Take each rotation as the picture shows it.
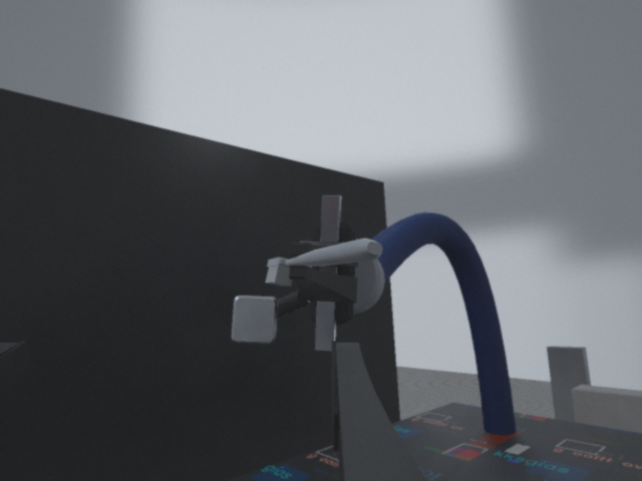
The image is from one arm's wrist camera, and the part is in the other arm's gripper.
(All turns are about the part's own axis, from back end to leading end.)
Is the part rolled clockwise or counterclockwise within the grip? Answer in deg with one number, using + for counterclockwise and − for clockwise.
-9
